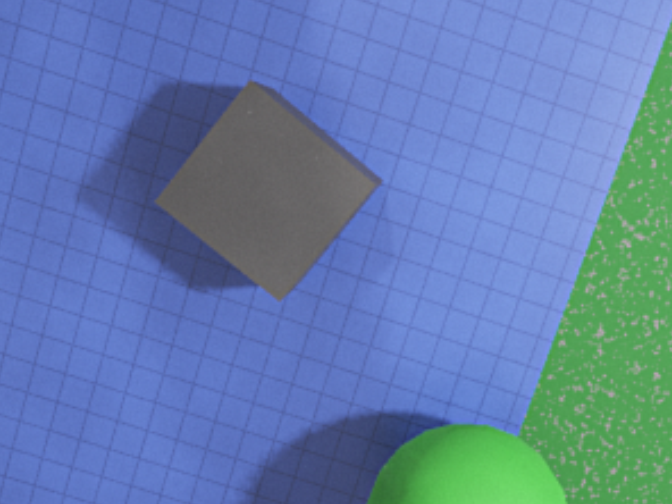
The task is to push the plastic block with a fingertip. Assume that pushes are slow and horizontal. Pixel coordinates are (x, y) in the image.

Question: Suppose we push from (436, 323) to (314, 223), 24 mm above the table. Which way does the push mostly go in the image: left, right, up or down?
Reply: left

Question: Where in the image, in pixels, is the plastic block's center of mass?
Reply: (276, 190)

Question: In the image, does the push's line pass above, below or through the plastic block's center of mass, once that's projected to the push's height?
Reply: Through it

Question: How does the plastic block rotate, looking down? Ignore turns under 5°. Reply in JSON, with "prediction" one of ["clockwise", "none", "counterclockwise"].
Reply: {"prediction": "none"}
